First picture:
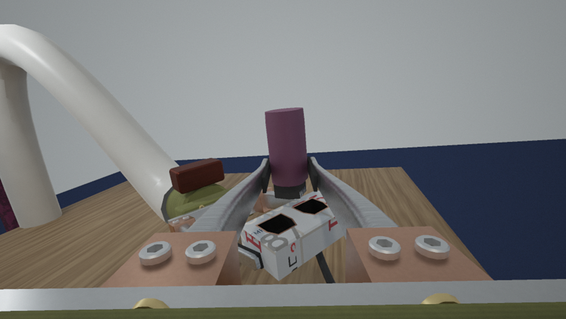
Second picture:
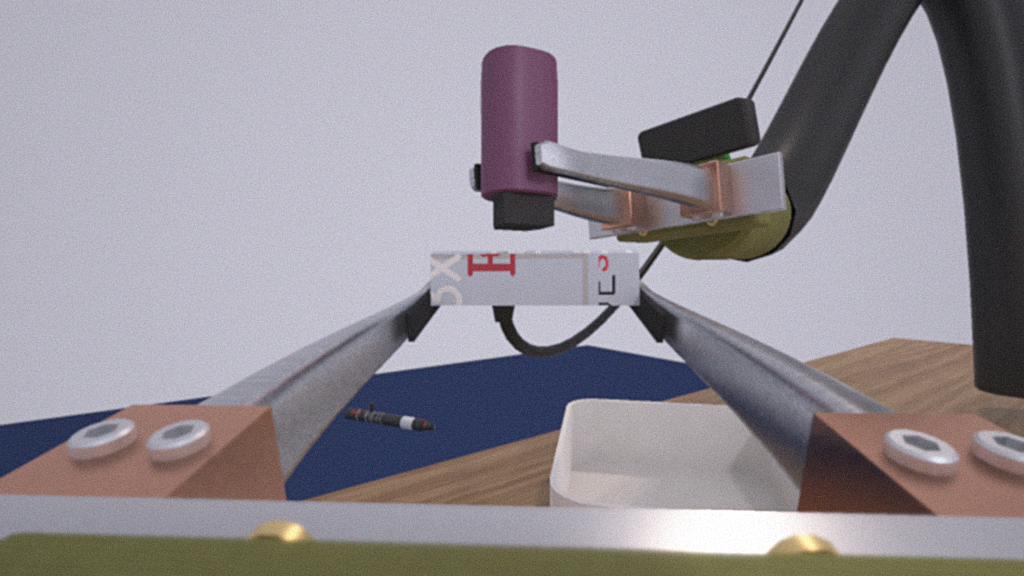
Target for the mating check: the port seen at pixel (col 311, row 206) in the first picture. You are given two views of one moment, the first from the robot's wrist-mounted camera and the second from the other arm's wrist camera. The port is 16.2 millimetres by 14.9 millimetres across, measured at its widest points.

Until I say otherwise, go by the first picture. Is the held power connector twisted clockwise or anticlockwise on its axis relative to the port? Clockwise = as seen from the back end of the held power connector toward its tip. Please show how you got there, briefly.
Across its tip, its midline runs from [280, 192] to [303, 195]
Matched to the port, that would run from [283, 190] to [300, 197]
So it's rolled about 25° anticlockwise
=> Anticlockwise

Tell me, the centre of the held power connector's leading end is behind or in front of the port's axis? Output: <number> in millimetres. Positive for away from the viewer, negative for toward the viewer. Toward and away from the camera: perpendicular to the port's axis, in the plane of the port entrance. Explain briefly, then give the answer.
The first picture: tip at [291, 193], port at [311, 206]
The second picture: tip at [519, 227], port at [503, 254]
Let g be the gap along the axis, d the offset away from the first picture's camera, and s the offset to the right in the first picture
s ≈ -11.2 mm
In the first picture it looks 8.0 mm out along the axis: 0.89 g + 0.46 d + 0.02 s = 8.0
In the second picture it looks 4.9 mm across the axis (right is positive): -0.72 d - 0.7 s = 4.9
Solving: g = 7.1 mm, d = 4.1 mm
=> 4.1

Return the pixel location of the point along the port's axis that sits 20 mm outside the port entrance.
[309, 174]

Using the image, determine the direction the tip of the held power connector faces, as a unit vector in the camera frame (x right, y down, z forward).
[0.09, 0.96, 0.27]

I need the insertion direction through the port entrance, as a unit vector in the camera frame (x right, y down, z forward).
[0.09, 0.96, 0.27]

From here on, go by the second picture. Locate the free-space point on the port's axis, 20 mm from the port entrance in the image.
[503, 192]

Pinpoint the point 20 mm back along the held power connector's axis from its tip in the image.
[519, 161]

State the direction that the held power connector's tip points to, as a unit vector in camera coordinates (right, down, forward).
[0.00, 1.00, 0.00]

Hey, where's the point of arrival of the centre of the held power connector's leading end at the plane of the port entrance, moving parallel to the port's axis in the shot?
[519, 251]

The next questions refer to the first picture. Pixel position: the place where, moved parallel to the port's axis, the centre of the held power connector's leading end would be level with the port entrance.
[292, 204]
